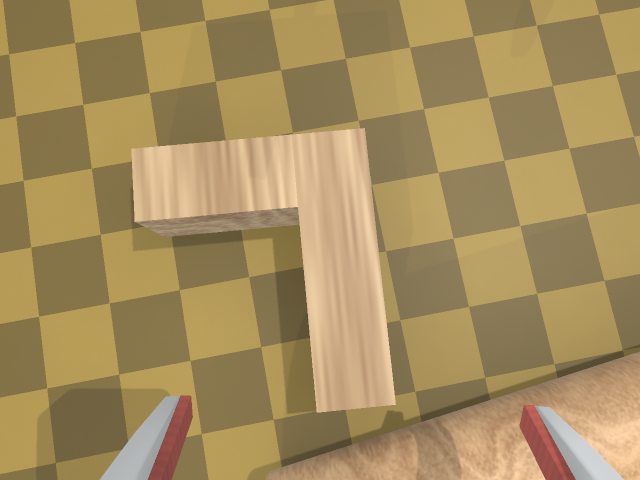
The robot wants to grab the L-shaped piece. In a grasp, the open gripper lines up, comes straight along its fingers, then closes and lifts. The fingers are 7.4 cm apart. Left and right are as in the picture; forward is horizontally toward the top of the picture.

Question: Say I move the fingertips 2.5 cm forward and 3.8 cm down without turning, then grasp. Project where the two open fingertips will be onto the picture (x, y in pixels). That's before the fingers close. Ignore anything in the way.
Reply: (224, 297) and (468, 304)

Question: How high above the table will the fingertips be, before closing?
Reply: 3.1 cm

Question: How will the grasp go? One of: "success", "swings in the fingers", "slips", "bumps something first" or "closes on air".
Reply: success
